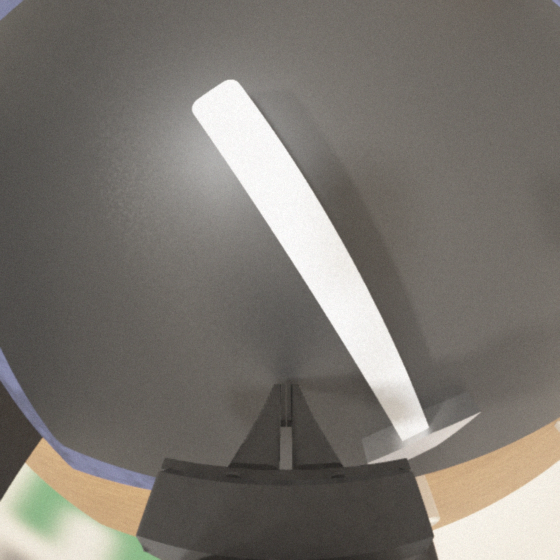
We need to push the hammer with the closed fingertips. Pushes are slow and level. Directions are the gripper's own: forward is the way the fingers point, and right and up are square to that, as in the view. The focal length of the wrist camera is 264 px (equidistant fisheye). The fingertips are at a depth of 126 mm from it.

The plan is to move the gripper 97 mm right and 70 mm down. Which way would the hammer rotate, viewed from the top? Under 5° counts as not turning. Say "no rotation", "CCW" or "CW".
CCW
